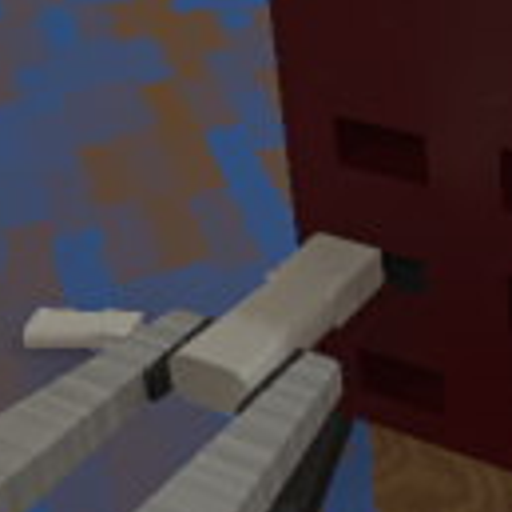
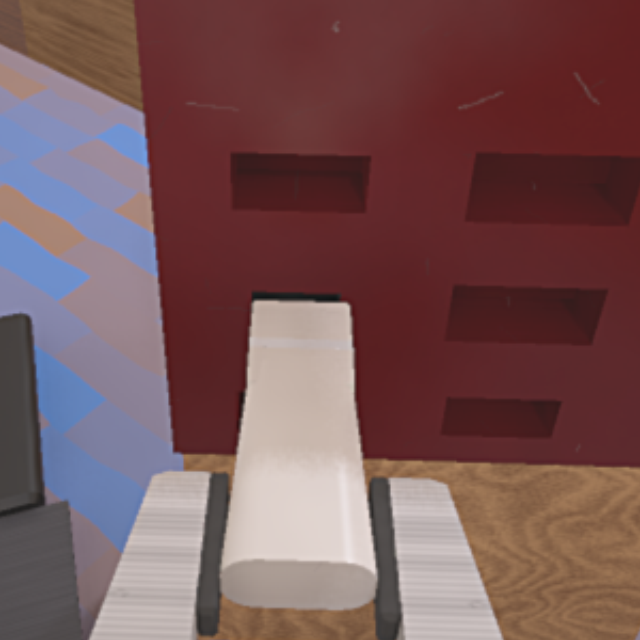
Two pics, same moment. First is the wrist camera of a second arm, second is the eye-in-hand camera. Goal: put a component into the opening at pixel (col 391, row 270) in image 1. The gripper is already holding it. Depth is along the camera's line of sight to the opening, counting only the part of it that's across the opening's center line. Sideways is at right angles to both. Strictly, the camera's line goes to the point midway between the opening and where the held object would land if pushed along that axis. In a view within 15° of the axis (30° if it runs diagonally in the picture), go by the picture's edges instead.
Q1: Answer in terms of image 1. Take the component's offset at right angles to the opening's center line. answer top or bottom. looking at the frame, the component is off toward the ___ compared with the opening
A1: top

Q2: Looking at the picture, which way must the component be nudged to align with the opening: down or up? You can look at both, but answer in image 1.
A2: Down

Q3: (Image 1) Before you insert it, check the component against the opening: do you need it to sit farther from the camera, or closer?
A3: Farther

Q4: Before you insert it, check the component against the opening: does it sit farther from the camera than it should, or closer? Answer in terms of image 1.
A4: Closer

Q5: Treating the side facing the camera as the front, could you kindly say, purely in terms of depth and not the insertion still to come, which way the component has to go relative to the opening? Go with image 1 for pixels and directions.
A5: Toward the back
